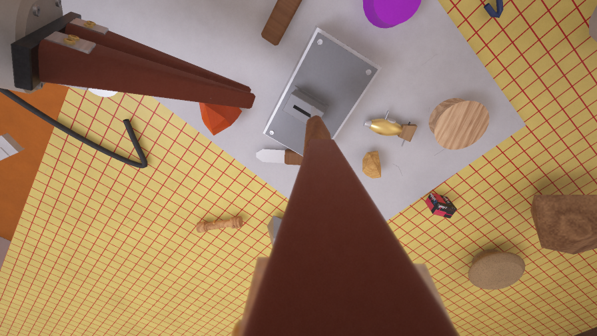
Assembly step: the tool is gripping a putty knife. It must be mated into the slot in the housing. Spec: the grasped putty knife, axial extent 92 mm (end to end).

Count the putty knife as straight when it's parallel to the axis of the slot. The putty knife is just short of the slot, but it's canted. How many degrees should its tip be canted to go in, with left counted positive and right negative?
-5°
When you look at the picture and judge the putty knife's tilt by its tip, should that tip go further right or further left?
The tip should go further right.
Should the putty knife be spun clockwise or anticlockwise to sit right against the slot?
anticlockwise
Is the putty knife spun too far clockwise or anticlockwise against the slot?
clockwise
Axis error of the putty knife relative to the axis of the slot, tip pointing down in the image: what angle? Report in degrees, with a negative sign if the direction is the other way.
-2
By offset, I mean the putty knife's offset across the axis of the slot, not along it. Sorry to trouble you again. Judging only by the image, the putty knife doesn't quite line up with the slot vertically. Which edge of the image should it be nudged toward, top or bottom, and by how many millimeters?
Bottom, 4.3 mm
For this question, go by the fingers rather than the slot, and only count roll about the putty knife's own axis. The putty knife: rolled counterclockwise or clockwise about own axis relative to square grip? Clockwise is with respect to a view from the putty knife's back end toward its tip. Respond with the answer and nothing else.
Counterclockwise
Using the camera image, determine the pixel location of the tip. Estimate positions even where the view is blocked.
(318, 113)
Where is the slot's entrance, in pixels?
(303, 111)
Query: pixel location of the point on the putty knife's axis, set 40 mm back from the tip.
(318, 131)
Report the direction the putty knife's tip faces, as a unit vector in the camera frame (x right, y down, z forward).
[0.07, -0.47, 0.88]
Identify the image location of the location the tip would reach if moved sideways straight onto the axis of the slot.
(299, 118)
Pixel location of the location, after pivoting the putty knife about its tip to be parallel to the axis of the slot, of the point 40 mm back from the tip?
(312, 128)
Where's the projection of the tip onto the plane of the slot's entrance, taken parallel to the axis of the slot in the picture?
(320, 107)
